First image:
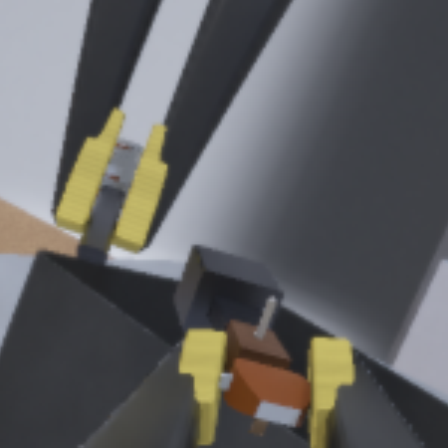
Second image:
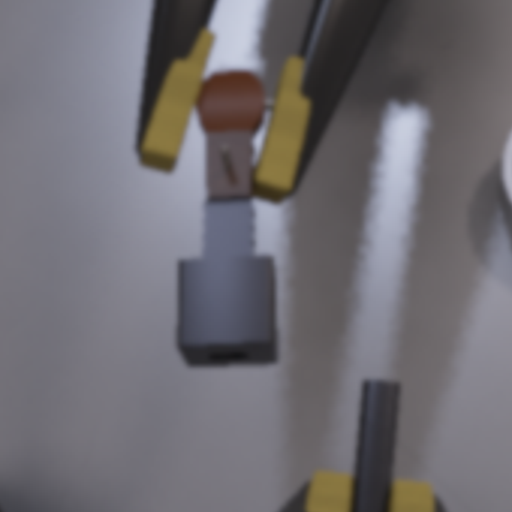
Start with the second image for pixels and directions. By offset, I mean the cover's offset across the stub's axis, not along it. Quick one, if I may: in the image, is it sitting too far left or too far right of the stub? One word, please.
left

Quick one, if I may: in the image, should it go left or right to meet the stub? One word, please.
right

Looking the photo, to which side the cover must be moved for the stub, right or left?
Right

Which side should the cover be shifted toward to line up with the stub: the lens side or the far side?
the far side

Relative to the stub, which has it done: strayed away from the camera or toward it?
toward

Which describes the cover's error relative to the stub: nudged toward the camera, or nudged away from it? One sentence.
It's nudged toward the camera.

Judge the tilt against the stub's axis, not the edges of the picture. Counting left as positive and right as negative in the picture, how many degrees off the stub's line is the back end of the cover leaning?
7.6°

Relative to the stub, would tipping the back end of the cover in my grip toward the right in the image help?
Yes

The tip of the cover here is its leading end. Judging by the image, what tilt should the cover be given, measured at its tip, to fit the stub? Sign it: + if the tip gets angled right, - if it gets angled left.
-7.6°
